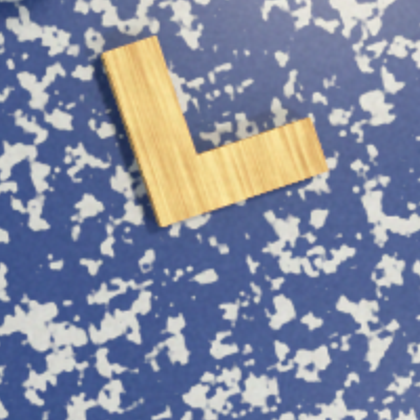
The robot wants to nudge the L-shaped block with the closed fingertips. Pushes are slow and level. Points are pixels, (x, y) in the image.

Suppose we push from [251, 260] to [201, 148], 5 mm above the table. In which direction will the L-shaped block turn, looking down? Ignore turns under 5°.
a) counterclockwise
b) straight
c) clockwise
b
